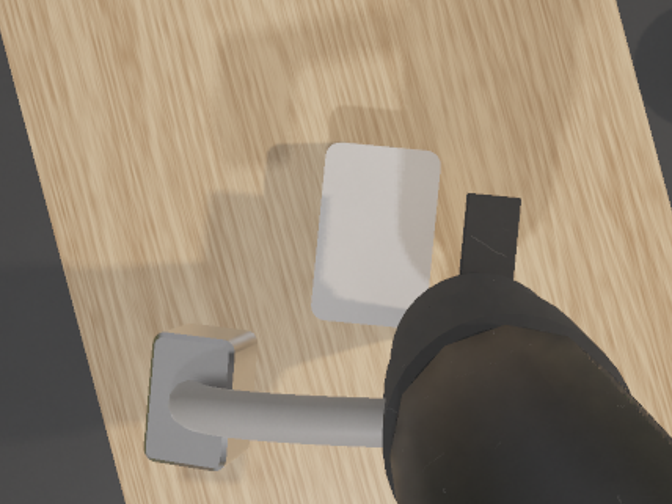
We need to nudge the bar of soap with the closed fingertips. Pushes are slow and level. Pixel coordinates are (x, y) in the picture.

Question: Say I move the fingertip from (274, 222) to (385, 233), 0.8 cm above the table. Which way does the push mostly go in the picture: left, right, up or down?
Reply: right

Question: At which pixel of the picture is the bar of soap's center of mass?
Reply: (376, 233)

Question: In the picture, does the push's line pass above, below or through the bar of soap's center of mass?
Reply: Through it

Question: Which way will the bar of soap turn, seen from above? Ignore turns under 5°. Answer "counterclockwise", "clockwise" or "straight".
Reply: straight
